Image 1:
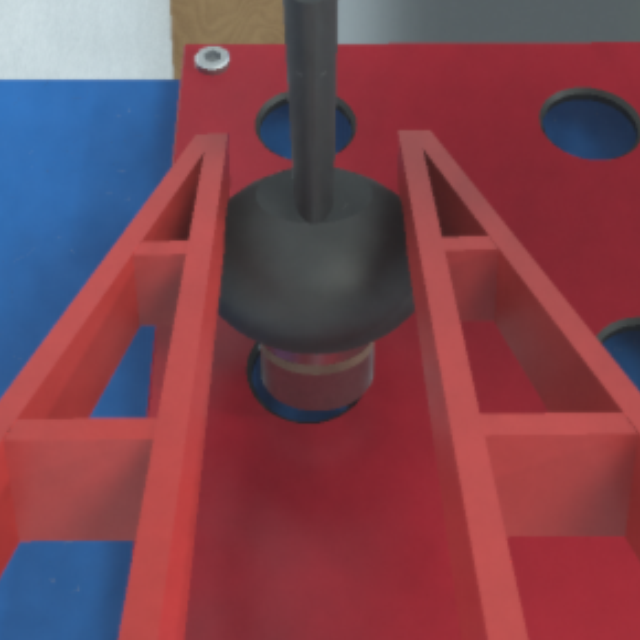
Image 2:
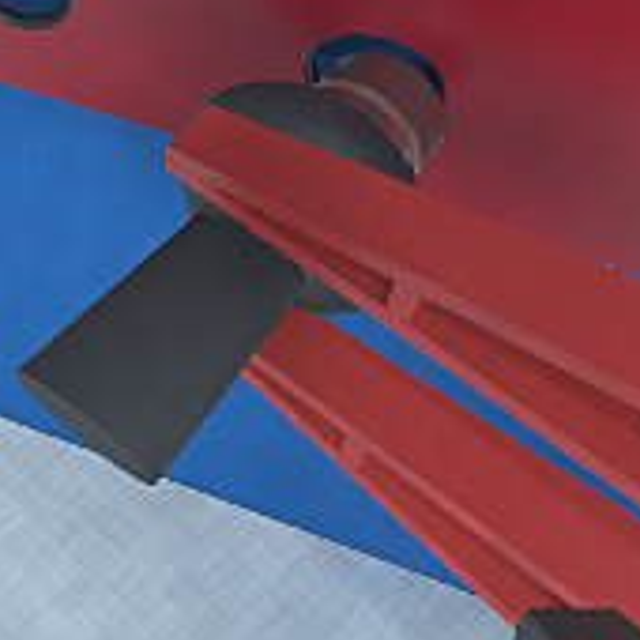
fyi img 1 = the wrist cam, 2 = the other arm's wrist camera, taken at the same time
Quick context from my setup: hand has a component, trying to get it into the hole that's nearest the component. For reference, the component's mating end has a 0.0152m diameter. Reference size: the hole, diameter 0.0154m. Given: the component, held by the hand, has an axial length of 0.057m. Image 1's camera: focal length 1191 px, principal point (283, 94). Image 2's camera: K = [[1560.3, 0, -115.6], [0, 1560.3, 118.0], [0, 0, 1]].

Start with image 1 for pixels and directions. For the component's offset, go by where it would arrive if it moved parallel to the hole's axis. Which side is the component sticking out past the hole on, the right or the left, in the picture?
right
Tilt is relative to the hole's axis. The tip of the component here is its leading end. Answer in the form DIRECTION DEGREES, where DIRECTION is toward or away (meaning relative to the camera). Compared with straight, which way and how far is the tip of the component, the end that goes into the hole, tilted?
toward 19
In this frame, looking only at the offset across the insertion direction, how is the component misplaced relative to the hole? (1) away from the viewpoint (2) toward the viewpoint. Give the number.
2
